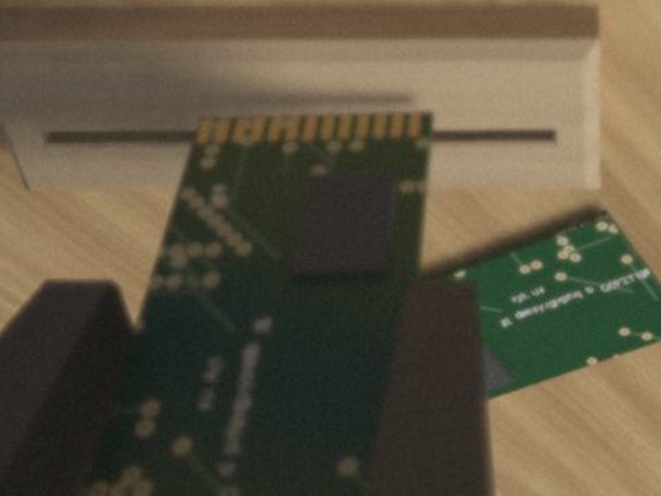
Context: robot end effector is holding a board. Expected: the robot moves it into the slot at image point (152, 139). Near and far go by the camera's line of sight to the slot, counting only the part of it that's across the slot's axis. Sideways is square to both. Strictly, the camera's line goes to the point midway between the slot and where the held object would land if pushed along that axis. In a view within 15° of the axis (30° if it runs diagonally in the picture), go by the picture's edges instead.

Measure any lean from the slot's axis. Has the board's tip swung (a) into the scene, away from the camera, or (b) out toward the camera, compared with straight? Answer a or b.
b
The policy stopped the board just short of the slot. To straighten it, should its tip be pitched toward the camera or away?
Its tip should be pitched away from the camera.
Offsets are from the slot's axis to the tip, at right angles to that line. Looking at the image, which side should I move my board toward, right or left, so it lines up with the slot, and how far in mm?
Left, 17.0 mm
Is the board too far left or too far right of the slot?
right
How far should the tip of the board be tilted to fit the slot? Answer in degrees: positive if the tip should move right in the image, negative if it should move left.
+5°
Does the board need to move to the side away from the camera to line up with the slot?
Yes
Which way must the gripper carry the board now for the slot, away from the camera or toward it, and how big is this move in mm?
Away from the camera, 15.0 mm.
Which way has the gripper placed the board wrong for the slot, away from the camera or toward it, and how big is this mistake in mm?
Toward the camera, 15.0 mm.
